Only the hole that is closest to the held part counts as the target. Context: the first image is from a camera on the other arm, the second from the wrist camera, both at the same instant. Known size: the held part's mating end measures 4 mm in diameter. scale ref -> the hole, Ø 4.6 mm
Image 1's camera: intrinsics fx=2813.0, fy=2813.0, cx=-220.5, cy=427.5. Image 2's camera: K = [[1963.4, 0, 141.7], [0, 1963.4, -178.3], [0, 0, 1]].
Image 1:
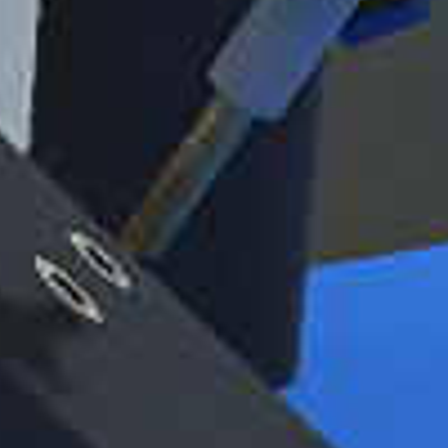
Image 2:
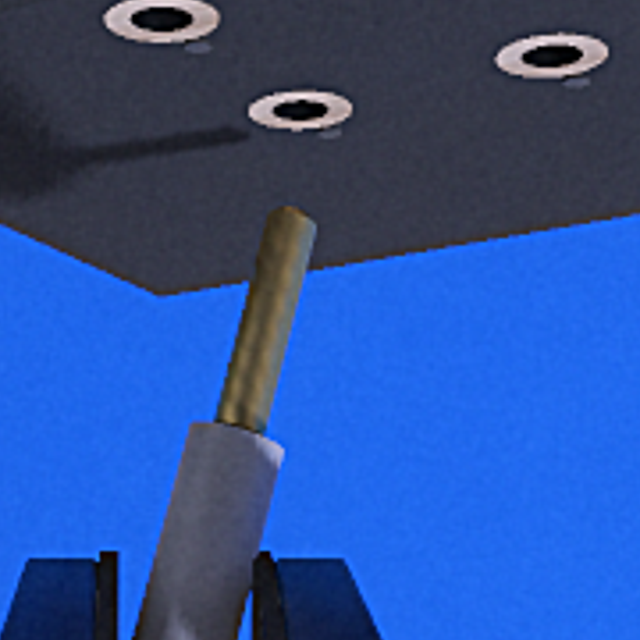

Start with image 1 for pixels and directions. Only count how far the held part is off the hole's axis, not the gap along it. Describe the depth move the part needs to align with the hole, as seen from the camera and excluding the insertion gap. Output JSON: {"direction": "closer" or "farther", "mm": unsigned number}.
{"direction": "farther", "mm": 2.0}
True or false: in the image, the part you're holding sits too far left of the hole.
False
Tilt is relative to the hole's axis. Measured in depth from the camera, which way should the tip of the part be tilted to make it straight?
Toward the camera
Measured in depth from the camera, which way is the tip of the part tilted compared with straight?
Away from the camera
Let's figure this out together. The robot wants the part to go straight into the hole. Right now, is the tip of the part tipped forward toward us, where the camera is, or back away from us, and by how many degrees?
Back away from us, 14 degrees.
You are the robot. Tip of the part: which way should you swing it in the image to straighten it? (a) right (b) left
b
